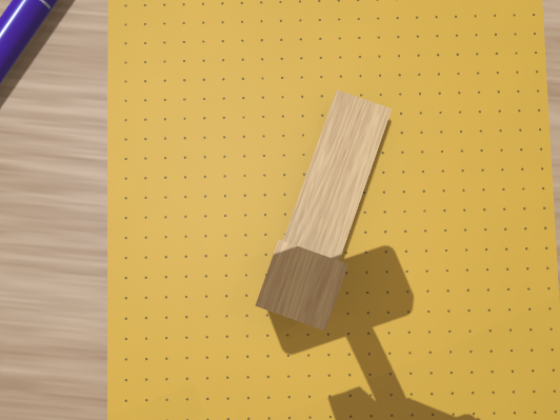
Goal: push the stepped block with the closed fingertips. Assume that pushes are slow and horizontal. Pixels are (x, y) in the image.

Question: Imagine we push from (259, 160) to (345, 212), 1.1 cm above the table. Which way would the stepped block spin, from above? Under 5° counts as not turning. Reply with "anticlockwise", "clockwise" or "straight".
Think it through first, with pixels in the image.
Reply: In the image, it goes mostly right.
The center of mass is at (317, 234).
The push's line passes above the center of mass.
Pushing right, above the center of mass, turns it clockwise.
Answer: clockwise
